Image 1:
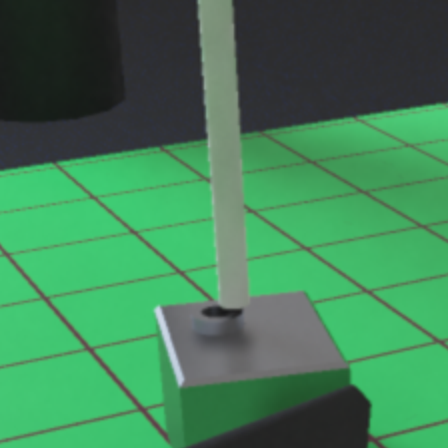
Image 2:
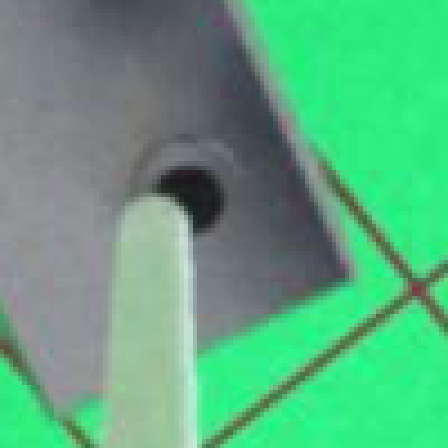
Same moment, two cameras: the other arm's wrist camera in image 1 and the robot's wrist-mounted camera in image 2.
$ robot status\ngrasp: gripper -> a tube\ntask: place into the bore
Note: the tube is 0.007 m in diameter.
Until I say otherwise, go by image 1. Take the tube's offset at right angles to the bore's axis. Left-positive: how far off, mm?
-4 mm
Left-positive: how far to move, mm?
4 mm
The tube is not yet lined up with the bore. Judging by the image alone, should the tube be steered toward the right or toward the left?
Toward the left
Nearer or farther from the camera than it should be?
farther
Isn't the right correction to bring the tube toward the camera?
Yes
